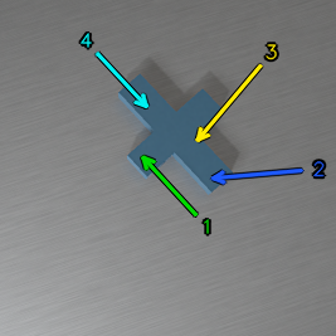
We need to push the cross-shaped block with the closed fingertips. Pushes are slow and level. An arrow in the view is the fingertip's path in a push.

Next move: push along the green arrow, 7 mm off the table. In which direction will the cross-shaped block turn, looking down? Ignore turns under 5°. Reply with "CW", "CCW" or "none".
CW
